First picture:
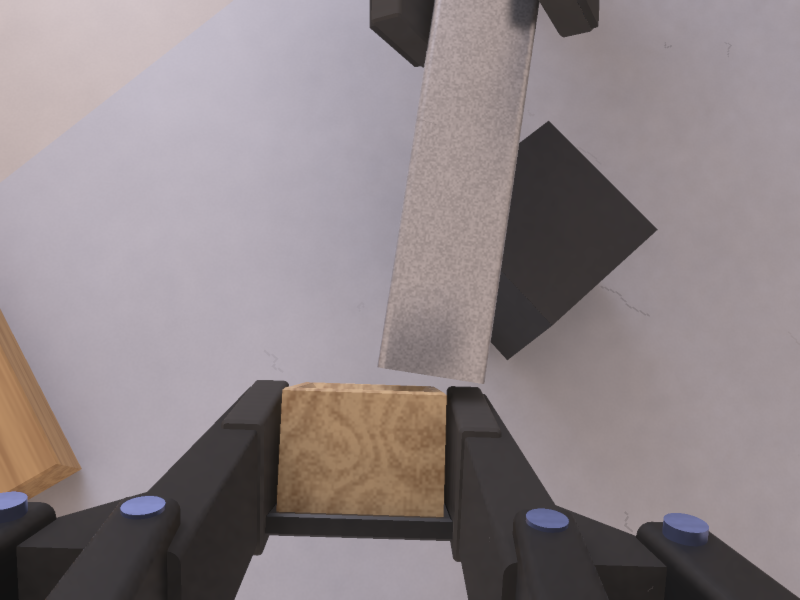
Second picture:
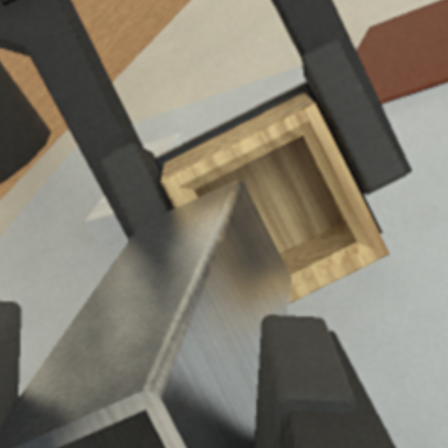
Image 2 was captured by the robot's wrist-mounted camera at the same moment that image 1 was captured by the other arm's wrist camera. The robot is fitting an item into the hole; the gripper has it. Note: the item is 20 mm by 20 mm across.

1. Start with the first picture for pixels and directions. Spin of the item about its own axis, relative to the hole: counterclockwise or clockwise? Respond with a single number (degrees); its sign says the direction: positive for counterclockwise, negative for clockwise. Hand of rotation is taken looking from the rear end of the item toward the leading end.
0
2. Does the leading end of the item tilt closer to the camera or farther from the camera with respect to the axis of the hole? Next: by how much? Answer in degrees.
1° farther
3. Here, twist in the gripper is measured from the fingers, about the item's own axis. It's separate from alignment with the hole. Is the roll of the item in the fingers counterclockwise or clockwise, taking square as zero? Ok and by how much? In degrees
30° counterclockwise
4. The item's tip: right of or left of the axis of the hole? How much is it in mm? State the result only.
11.9 mm right
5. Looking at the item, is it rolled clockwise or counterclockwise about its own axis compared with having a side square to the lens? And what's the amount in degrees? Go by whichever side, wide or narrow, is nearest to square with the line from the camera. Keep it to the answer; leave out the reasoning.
3° counterclockwise
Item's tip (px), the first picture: (428, 373)
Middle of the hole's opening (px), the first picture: (367, 386)
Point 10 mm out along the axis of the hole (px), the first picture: (369, 335)
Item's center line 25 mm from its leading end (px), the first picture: (447, 249)
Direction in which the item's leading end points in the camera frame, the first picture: [-0.15, 0.99, -0.07]
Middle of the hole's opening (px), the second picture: (276, 218)
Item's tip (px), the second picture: (214, 256)
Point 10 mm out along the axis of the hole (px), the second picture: (280, 230)
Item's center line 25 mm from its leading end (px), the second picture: (196, 300)
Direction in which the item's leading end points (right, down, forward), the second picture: [0.11, -0.17, 0.98]
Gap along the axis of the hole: 3.0 mm
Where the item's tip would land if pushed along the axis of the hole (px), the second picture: (213, 252)
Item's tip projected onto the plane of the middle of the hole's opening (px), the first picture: (428, 388)
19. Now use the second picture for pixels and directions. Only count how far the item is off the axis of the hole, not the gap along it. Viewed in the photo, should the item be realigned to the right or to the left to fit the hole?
Right
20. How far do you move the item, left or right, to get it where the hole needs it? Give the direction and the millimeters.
10.4 mm right
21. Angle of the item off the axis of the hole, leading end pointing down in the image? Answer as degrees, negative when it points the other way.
-2
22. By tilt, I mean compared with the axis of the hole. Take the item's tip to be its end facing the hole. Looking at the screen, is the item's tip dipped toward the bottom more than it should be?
No
